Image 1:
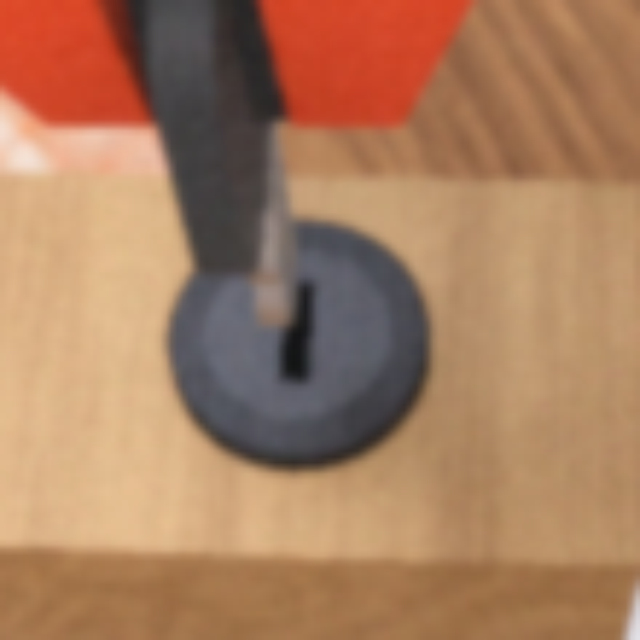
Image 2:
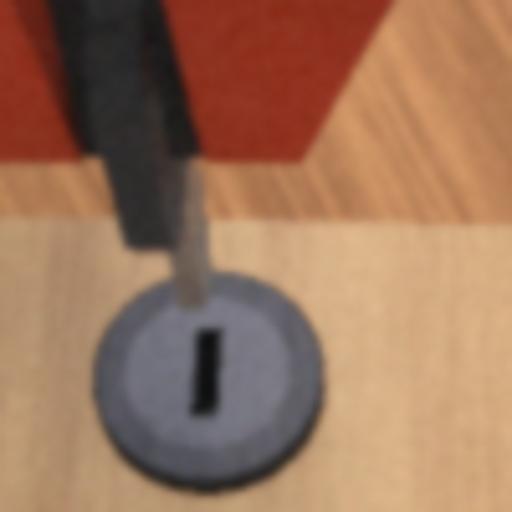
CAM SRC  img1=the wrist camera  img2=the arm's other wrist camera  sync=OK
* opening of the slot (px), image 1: (297, 332)
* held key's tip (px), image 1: (281, 299)
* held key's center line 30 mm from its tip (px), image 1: (233, 54)
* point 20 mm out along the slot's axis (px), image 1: (271, 198)
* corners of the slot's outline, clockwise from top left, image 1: (285, 282), (316, 283), (309, 383), (277, 382)
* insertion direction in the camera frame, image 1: [-0.01, 0.46, 0.89]
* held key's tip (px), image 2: (198, 281)
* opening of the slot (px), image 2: (207, 371)
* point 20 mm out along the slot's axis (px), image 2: (184, 256)
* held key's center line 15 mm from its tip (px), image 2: (179, 182)
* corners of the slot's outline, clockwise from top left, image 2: (196, 327), (224, 327), (218, 417), (189, 416)
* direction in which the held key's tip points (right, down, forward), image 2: [-0.01, 0.46, 0.89]
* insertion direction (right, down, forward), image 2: [-0.01, 0.46, 0.89]
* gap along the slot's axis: 10.8 mm
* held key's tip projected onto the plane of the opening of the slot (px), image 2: (209, 341)
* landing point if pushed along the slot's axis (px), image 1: (294, 366)

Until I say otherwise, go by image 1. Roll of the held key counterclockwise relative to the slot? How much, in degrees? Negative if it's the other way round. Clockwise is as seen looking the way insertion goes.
1

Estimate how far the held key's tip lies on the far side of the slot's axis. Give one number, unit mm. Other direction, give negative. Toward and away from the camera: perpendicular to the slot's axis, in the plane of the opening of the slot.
-2.7

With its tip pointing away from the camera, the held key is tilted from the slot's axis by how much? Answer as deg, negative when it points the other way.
0

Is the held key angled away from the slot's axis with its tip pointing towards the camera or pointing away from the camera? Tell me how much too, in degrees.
0°
